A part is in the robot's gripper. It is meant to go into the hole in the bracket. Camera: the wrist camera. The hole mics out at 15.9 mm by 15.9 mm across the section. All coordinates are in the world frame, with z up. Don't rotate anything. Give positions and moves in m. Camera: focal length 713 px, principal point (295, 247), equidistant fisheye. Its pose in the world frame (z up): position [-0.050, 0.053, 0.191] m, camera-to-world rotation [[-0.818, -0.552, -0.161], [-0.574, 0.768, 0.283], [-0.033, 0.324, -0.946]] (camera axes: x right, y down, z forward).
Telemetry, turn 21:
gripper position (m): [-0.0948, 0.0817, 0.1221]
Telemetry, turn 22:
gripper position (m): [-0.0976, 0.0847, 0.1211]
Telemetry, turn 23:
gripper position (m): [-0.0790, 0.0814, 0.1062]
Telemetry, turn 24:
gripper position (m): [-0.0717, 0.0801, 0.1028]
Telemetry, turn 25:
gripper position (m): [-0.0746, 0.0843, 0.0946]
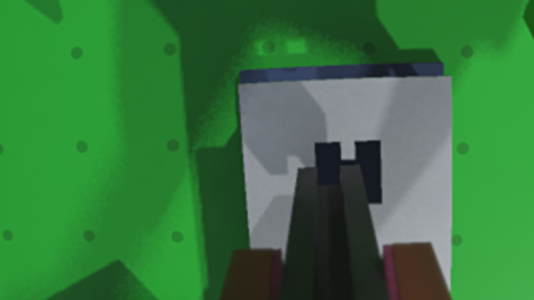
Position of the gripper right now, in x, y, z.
[-0.0746, 0.0843, 0.0946]
